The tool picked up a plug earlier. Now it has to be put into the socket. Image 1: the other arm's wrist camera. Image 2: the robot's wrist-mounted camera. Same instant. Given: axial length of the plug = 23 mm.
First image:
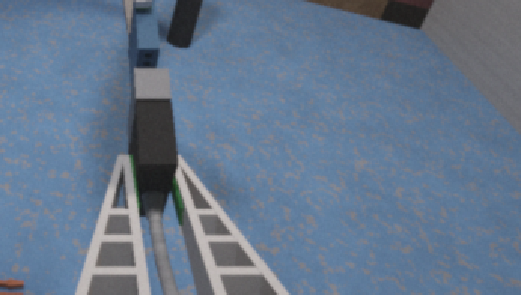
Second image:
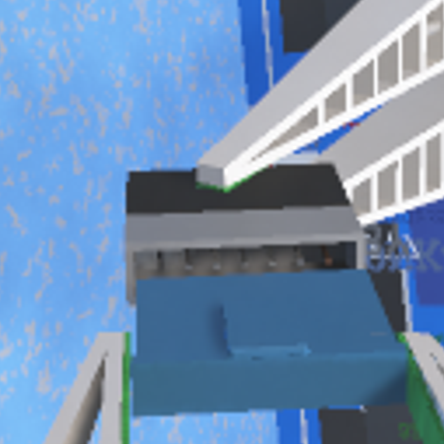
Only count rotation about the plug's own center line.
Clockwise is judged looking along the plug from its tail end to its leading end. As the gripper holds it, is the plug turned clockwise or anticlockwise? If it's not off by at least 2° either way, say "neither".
Anticlockwise
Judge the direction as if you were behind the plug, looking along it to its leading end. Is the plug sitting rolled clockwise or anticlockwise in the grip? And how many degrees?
Anticlockwise, 3°
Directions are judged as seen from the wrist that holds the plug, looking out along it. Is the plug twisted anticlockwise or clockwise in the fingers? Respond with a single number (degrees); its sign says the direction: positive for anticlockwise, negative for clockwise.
3
